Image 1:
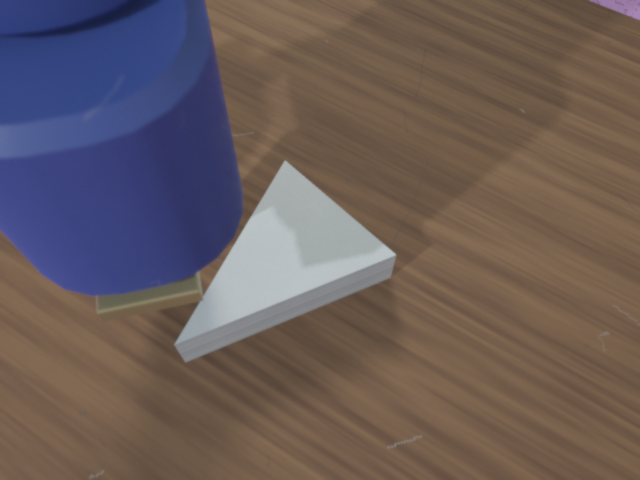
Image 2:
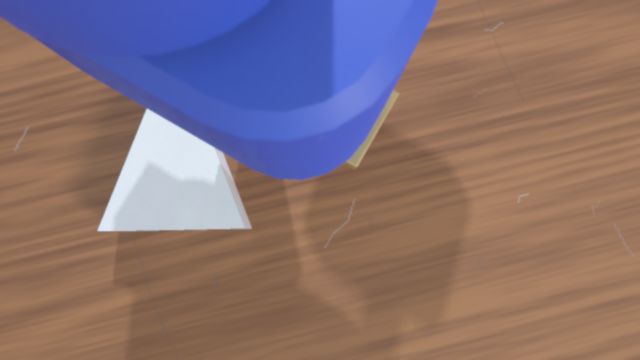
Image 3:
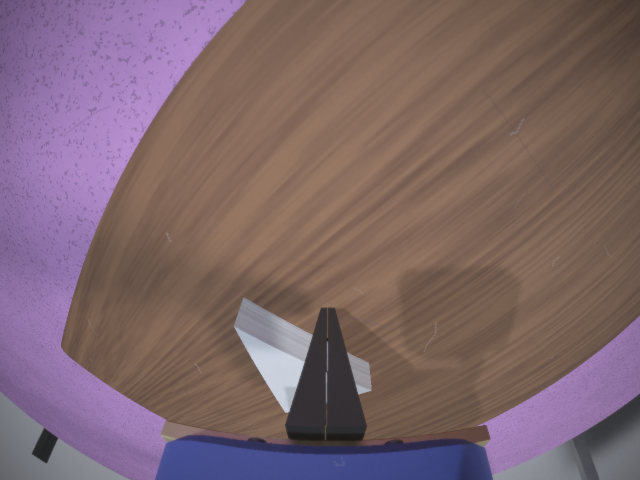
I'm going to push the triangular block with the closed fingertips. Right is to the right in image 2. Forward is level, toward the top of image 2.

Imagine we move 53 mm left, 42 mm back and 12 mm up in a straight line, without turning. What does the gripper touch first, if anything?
The triangular block
